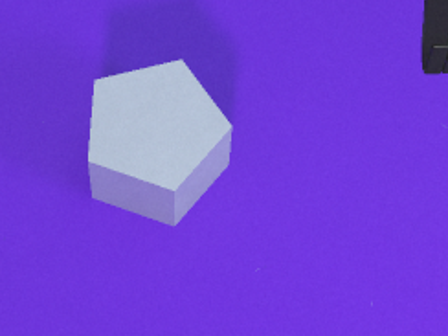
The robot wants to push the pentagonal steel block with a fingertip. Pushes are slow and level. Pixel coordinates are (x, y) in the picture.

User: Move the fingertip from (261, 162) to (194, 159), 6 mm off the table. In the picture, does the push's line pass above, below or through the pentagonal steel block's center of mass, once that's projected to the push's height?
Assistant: Through it

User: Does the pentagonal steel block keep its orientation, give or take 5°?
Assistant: Yes
